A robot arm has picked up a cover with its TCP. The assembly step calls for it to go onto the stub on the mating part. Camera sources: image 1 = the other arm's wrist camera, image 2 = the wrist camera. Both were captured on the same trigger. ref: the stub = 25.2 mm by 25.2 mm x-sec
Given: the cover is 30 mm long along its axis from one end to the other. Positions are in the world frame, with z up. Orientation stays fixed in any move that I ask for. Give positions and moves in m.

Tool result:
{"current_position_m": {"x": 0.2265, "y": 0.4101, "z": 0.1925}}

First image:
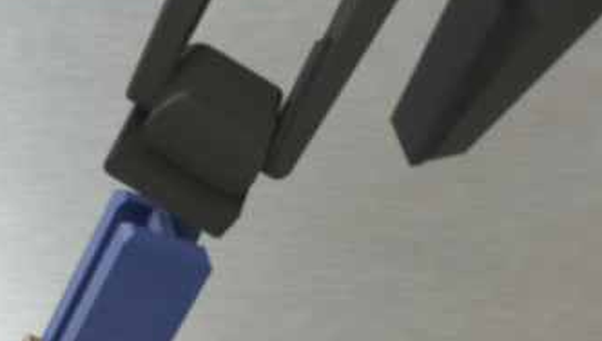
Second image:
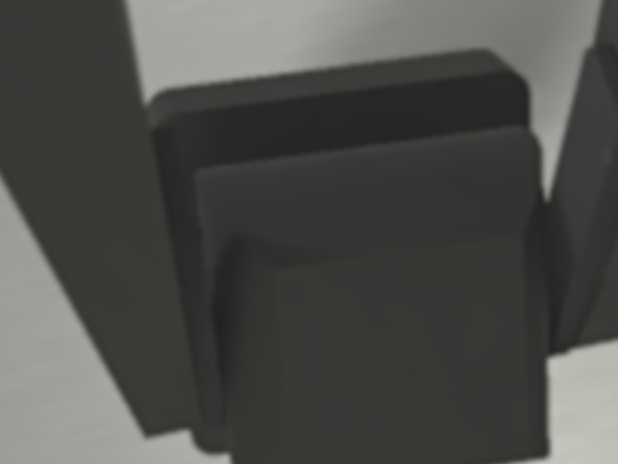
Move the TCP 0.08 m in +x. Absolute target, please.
{"x": 0.3065, "y": 0.4101, "z": 0.1925}
